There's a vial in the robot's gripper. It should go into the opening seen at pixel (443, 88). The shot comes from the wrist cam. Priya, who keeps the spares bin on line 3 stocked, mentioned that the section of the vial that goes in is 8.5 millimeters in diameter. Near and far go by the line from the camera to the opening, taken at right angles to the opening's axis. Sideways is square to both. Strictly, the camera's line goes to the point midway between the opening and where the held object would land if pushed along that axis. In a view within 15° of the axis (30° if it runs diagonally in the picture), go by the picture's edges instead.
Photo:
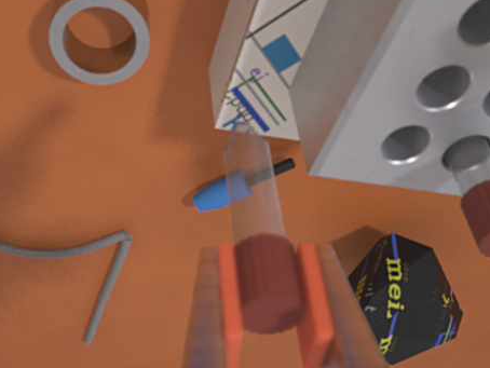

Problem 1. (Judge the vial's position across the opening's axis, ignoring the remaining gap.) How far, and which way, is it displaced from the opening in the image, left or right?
37.5 mm left
